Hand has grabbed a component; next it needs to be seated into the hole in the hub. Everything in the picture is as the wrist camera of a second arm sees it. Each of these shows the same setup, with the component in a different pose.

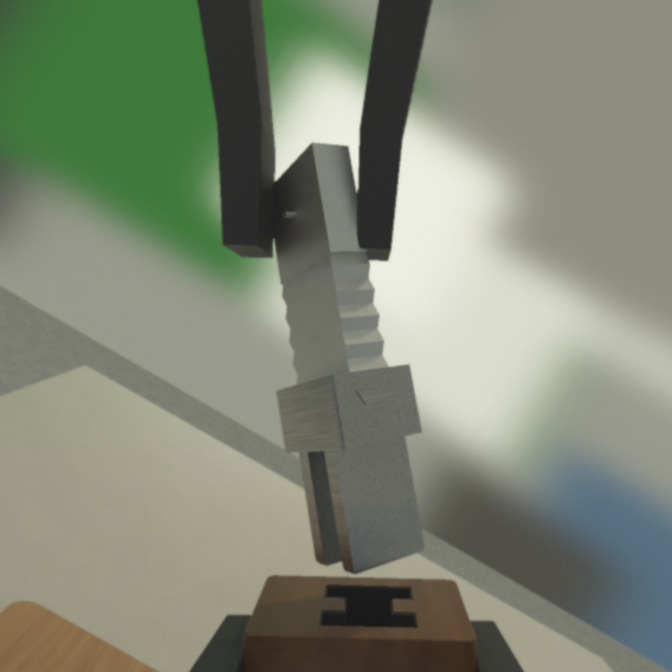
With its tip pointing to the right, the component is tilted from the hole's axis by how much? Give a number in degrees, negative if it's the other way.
+11
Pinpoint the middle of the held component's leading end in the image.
(369, 557)
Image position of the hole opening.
(368, 604)
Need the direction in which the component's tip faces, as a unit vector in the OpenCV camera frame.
[0.17, 0.98, -0.13]

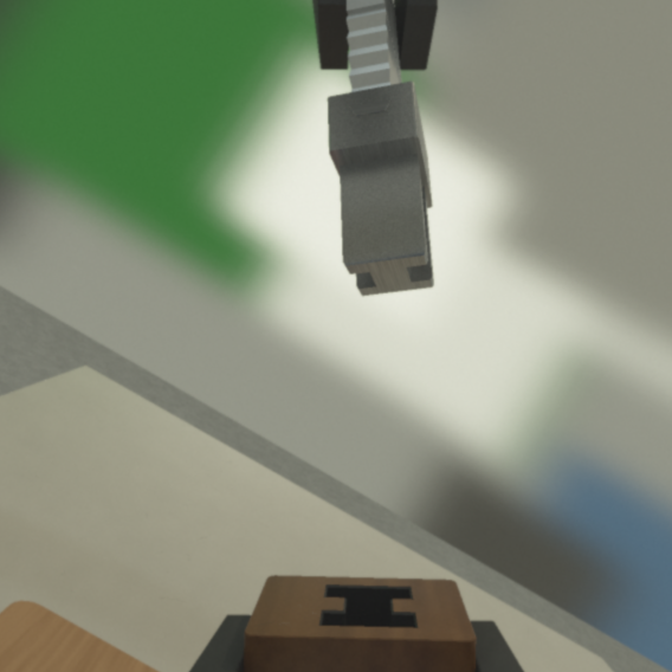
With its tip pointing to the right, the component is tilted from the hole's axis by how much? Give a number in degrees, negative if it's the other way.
+4
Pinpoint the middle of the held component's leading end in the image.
(390, 277)
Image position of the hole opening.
(368, 604)
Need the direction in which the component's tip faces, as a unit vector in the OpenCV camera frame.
[0.05, 0.94, -0.35]

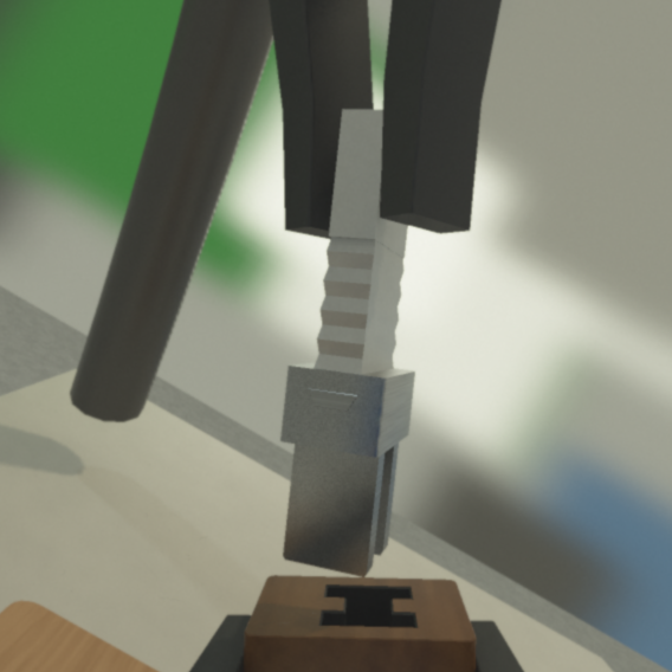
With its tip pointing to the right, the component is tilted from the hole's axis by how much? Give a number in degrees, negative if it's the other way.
-5
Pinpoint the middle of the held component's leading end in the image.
(337, 554)
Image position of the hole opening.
(368, 604)
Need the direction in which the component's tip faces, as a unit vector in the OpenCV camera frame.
[-0.11, 0.99, 0.00]

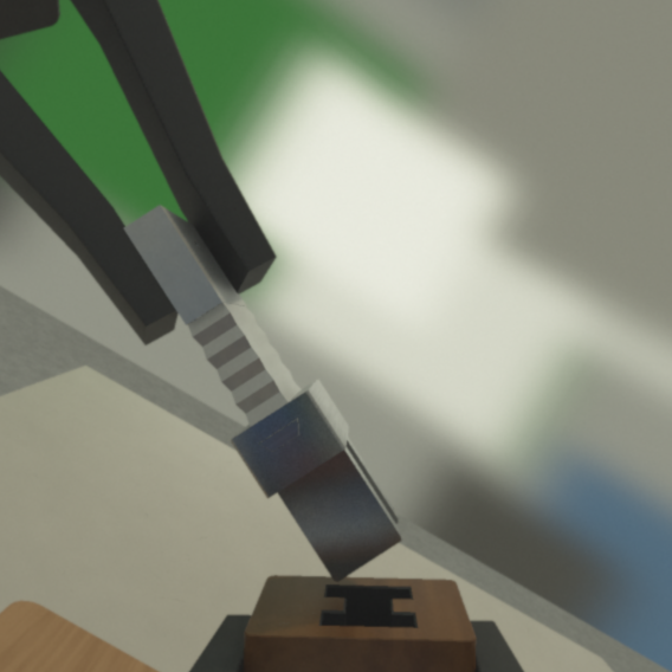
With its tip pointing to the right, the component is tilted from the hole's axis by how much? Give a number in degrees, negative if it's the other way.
+34
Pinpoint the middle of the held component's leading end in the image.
(369, 547)
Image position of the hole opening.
(368, 604)
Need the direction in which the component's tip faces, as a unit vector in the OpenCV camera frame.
[0.54, 0.84, 0.00]
